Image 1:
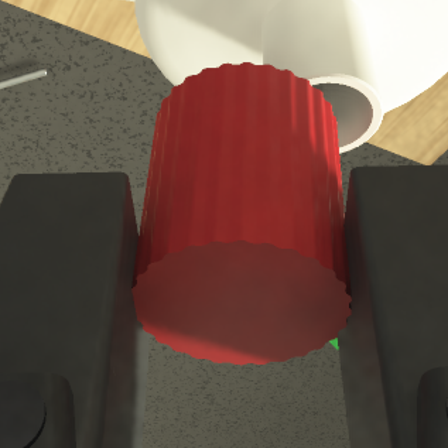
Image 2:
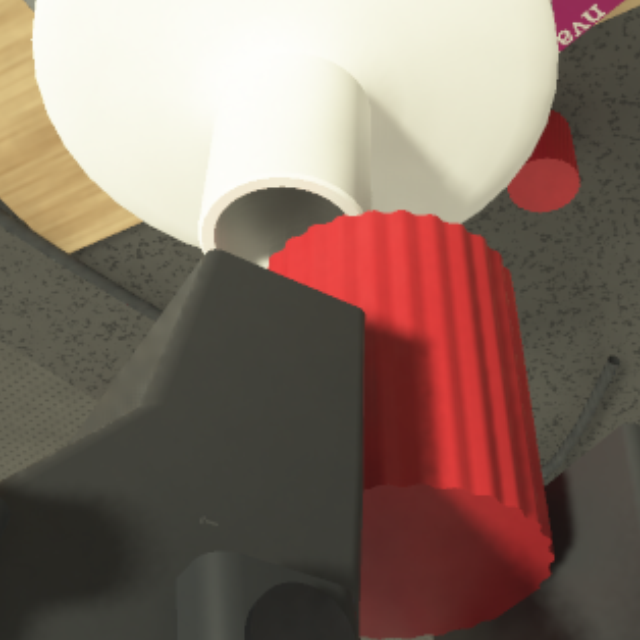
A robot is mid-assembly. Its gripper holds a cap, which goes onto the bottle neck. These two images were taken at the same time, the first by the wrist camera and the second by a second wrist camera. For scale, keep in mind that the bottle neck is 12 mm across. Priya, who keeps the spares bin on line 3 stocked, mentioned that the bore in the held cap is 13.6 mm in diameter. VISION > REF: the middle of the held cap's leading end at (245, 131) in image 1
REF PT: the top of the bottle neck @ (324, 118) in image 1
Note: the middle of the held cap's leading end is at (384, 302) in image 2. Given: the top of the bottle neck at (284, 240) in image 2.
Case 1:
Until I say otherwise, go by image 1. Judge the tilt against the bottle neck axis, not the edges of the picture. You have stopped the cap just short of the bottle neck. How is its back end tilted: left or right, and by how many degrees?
Left, 2.6°

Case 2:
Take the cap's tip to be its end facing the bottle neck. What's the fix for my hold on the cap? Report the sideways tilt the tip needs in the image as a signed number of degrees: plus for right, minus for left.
-2.6°

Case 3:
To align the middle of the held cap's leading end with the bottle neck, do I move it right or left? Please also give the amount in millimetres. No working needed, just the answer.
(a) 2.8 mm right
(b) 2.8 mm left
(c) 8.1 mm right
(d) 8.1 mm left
c

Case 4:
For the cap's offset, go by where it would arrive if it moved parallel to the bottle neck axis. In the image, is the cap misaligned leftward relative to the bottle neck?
Yes

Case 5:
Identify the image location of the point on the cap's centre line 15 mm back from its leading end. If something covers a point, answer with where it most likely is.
(242, 252)

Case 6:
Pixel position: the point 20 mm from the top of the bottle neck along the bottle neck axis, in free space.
(347, 285)

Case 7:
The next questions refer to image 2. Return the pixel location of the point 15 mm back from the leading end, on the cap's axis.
(393, 485)

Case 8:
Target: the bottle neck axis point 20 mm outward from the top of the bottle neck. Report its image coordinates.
(266, 483)

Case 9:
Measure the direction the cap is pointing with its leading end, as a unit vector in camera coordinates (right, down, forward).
[-0.03, -0.73, 0.69]

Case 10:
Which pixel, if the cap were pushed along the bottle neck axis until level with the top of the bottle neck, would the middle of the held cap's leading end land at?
(383, 284)

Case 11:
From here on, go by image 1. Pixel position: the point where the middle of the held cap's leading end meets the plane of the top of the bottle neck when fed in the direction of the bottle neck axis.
(245, 119)
